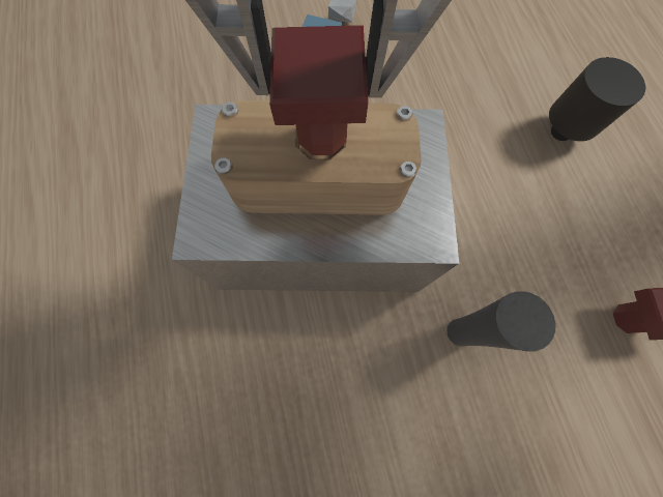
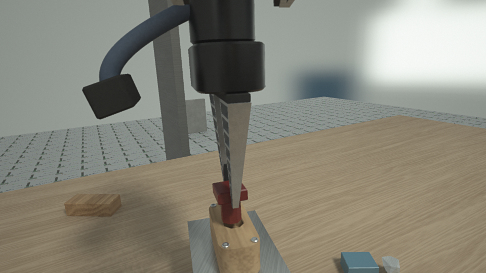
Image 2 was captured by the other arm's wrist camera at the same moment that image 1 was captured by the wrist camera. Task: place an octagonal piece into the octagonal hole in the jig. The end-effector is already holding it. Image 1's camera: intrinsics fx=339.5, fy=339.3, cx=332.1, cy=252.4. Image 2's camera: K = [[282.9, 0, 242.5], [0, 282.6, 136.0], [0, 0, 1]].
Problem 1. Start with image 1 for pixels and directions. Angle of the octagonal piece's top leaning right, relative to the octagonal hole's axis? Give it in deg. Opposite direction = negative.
-2
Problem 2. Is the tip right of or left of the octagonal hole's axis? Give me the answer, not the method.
right
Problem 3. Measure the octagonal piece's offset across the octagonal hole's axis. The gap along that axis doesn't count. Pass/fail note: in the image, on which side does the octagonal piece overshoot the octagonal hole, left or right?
Right
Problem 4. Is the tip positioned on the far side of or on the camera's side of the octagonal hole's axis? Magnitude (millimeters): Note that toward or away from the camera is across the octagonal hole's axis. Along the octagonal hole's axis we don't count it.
camera's side, 2 mm
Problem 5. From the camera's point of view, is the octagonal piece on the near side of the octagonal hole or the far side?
The near side.
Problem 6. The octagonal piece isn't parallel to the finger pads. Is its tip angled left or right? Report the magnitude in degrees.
right, 2 degrees
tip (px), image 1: [322, 135]
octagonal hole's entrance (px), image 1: [320, 137]
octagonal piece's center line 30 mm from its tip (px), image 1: [318, 71]
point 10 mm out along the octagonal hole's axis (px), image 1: [320, 120]
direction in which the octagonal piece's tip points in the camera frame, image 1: [0.01, 0.28, 0.96]
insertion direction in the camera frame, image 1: [-0.02, 0.29, 0.96]
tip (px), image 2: [231, 219]
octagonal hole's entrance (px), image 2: [233, 222]
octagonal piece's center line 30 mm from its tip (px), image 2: [229, 189]
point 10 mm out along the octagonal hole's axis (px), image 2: [232, 212]
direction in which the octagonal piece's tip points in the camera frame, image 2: [0.06, 0.97, 0.24]
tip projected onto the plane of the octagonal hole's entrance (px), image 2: [231, 222]
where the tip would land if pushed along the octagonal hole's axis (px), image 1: [322, 141]
